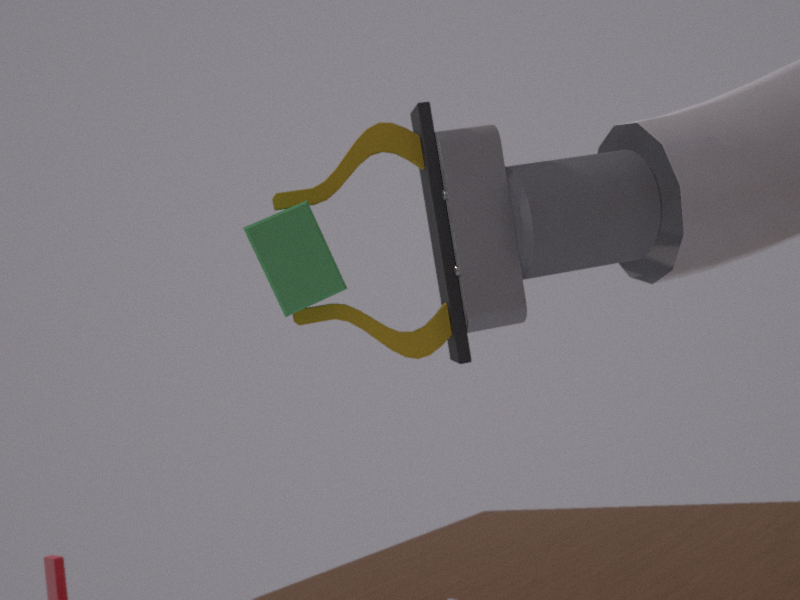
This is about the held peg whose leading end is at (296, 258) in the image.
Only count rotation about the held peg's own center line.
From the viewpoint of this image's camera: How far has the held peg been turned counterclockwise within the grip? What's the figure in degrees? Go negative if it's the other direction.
15
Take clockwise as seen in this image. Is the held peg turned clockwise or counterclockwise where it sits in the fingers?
Counterclockwise
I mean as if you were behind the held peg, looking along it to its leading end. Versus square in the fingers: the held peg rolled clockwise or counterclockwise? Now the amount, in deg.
Clockwise, 15°
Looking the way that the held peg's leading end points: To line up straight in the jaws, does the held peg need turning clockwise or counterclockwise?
Counterclockwise
